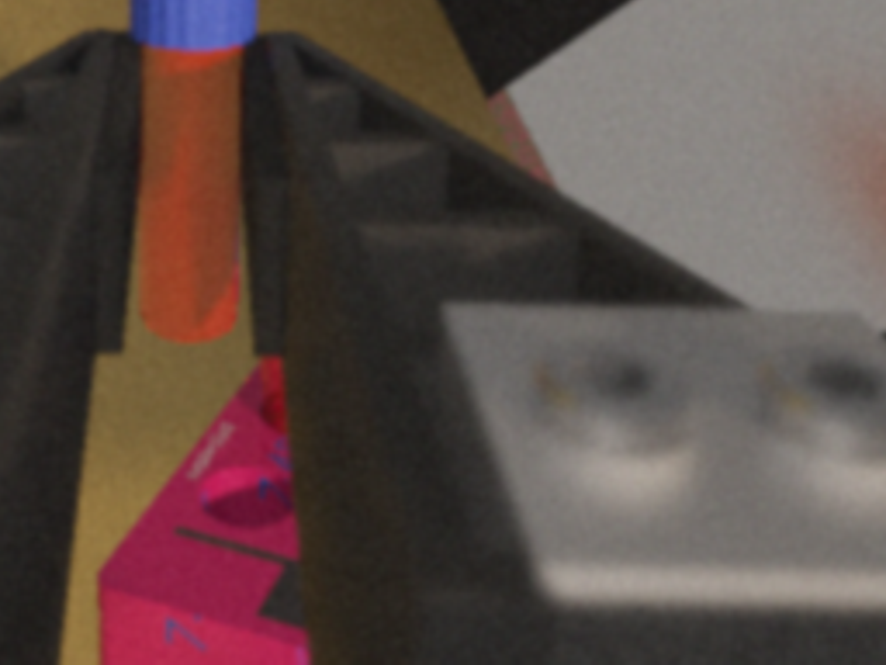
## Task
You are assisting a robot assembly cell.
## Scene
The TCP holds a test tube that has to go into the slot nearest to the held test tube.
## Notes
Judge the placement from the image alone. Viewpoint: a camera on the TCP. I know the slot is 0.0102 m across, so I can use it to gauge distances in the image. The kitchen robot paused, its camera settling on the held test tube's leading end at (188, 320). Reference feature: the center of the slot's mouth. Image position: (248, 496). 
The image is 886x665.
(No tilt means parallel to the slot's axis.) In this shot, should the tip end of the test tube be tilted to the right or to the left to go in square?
It should be tilted to the right.
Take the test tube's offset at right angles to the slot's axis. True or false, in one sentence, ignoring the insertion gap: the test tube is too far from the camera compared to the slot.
False, it is not too far from the camera.
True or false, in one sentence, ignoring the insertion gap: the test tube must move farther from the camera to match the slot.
True, it must move farther from the camera.
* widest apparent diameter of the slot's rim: 99 px
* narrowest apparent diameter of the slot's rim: 61 px
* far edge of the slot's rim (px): (246, 466)
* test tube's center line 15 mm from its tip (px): (190, 170)
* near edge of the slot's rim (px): (249, 528)
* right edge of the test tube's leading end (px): (232, 321)
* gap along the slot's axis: 22.4 mm
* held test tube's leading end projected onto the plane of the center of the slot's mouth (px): (192, 536)
